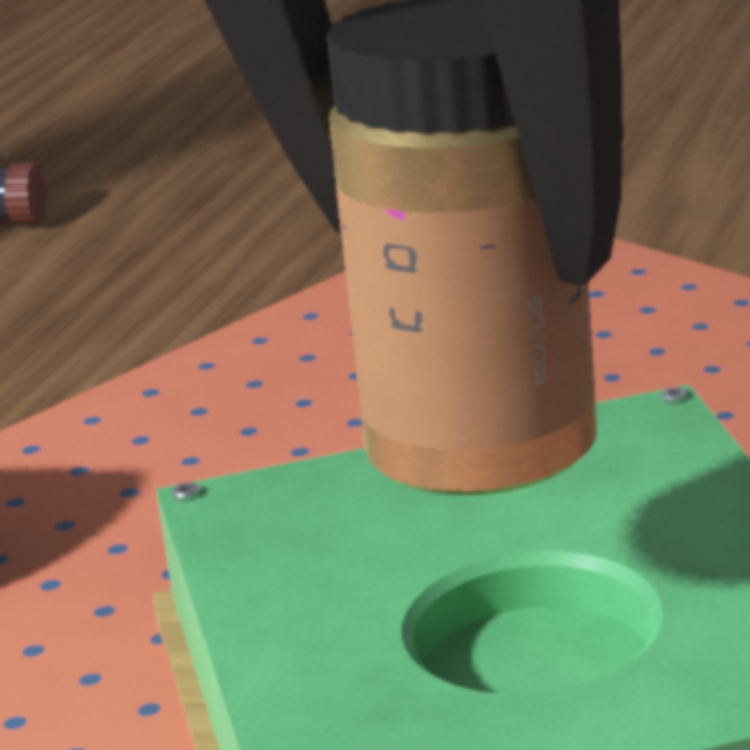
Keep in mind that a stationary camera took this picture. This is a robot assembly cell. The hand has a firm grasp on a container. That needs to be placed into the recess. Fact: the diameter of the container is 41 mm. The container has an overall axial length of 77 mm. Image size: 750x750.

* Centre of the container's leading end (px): (482, 447)
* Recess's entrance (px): (532, 619)
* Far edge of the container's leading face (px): (480, 403)
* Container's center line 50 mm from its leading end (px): (460, 182)
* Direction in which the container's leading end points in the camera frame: [0.02, 0.91, 0.41]
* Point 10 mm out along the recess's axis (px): (529, 573)
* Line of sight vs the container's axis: 64 deg
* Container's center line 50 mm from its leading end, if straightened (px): (461, 186)
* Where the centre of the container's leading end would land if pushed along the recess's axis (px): (498, 629)
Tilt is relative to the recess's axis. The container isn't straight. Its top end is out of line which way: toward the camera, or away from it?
away
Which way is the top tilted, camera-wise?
Away from the camera.
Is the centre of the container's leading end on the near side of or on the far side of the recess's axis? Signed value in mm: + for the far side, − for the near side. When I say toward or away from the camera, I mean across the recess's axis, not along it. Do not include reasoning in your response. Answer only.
-2
